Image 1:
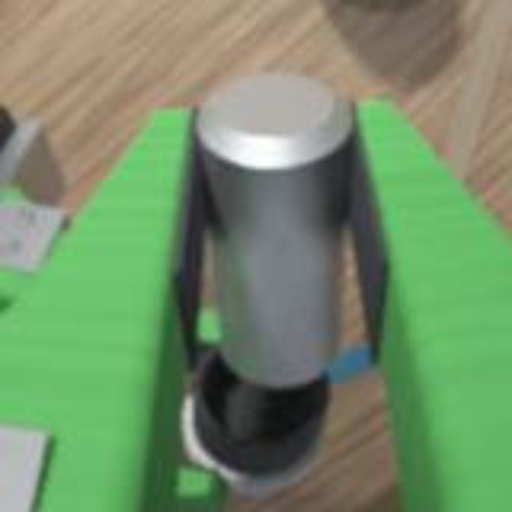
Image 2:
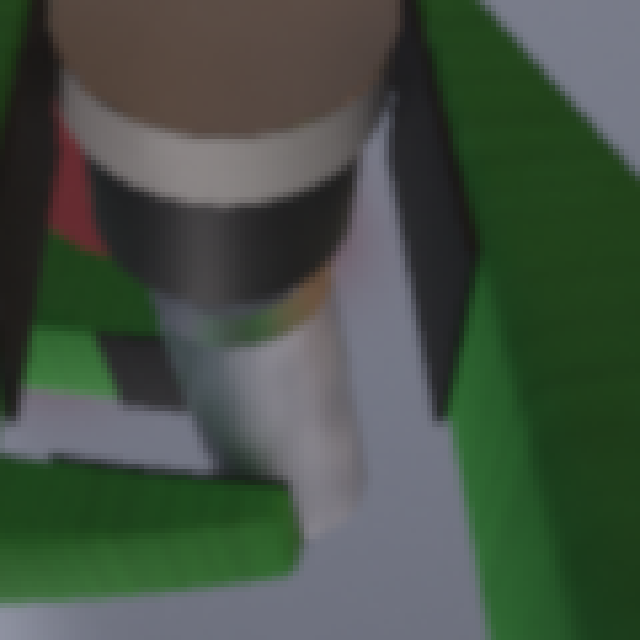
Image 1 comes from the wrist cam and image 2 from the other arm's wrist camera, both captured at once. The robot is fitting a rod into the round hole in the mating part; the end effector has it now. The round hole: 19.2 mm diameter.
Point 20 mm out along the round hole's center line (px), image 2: (221, 316)
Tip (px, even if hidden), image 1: (280, 347)
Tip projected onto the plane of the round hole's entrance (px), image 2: (241, 185)
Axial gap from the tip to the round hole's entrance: 13 mm
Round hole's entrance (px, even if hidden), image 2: (222, 199)
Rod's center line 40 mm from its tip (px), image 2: (290, 471)
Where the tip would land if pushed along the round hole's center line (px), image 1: (273, 380)
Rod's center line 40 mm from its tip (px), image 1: (274, 133)

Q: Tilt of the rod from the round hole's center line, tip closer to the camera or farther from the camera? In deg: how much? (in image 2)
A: Farther, 7°

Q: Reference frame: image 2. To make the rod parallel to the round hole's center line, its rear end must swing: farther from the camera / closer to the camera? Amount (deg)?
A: Farther, 7°

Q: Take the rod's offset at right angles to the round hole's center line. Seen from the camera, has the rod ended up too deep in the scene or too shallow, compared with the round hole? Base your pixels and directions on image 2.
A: Too deep

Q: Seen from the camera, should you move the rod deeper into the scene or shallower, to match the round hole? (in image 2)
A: Shallower

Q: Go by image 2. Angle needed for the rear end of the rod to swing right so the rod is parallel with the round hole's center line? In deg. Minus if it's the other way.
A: -9

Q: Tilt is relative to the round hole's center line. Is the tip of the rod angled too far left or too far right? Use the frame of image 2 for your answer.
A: Too far left
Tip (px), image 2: (238, 263)
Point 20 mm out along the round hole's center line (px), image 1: (272, 332)
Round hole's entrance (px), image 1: (262, 387)
